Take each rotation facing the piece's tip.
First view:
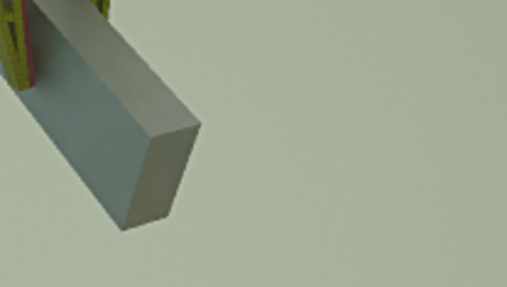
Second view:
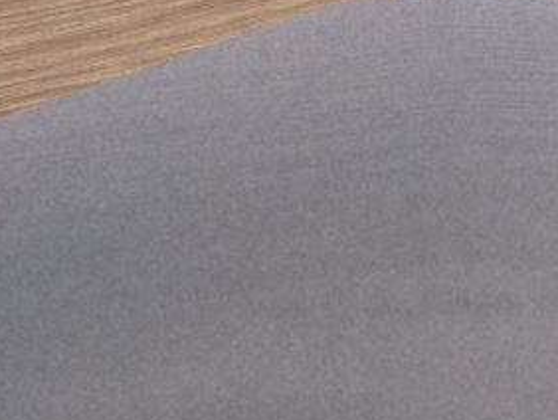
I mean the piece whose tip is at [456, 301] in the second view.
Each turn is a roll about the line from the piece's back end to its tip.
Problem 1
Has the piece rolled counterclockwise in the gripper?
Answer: no

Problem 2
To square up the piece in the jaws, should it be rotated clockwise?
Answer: no
